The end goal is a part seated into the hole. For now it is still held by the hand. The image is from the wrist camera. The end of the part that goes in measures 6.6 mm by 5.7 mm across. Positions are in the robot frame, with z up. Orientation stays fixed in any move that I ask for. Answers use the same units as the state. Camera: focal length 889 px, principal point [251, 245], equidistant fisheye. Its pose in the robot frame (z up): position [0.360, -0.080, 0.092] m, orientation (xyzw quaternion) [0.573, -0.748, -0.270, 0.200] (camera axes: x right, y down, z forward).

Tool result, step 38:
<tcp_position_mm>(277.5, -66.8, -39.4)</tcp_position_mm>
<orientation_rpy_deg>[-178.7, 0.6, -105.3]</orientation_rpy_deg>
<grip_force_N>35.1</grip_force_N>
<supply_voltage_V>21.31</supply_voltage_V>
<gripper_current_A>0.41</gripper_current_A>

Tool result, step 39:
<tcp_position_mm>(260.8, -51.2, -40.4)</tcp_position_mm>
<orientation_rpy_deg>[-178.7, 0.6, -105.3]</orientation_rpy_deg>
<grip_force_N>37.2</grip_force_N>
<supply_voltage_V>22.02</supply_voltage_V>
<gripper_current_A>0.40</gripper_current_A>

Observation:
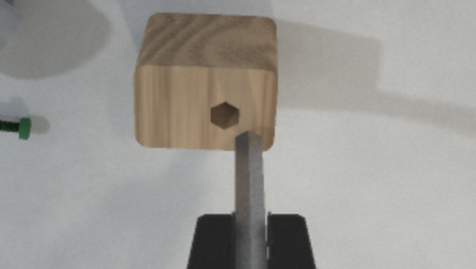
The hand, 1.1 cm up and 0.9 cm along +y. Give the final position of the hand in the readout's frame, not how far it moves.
(260.8, -42.2, -29.4)

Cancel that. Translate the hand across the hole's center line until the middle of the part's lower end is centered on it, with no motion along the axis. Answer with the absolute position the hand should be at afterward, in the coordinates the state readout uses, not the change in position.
(267.3, -47.7, -40.4)

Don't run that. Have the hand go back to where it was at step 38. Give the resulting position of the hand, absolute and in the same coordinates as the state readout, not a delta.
(277.5, -66.8, -39.4)
